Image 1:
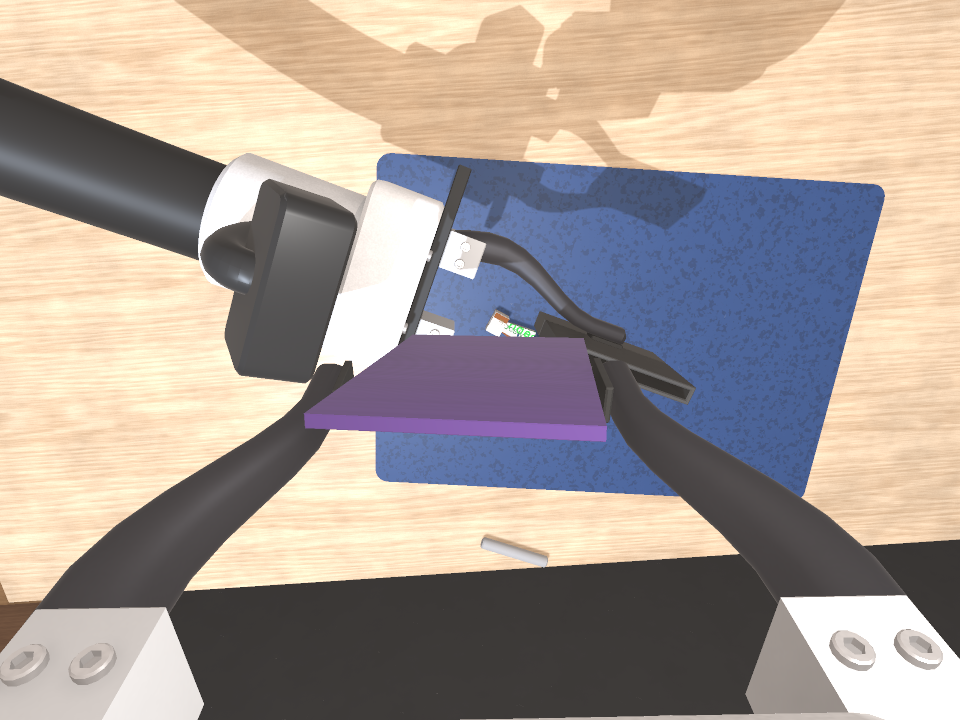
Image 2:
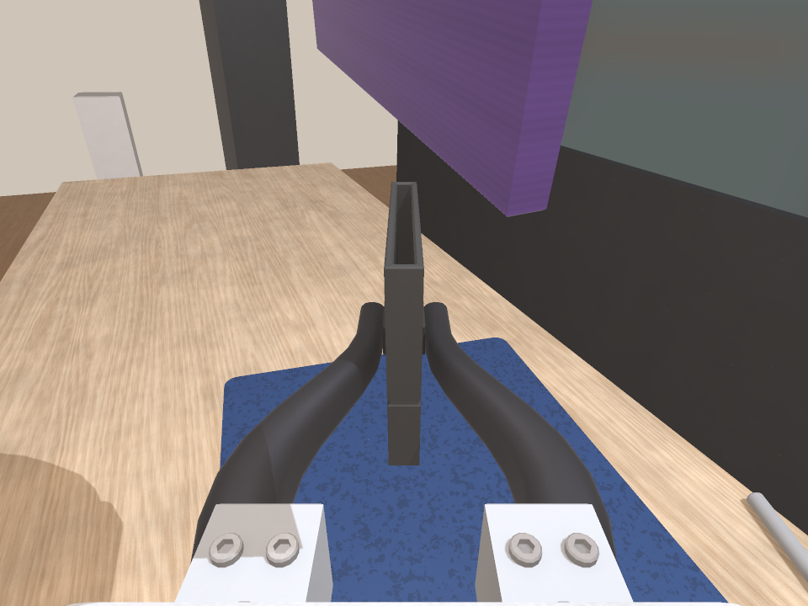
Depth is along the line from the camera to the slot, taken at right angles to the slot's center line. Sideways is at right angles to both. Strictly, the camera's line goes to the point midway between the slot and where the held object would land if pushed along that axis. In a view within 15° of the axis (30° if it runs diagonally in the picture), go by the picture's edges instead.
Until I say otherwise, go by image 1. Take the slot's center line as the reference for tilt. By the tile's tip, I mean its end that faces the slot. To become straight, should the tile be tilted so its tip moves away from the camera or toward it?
It should be tilted so its tip moves toward the camera.

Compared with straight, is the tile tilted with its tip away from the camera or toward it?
It's tilted with its tip away from the camera.

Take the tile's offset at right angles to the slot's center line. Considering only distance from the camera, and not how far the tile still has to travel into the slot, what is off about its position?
It is too close to the camera

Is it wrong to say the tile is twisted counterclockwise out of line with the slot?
No

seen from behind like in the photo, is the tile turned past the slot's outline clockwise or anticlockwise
anticlockwise

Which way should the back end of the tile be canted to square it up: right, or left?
It should be canted right.

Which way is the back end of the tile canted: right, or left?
It's canted left.

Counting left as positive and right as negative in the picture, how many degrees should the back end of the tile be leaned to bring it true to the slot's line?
-5.7°

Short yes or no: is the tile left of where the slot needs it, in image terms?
Yes
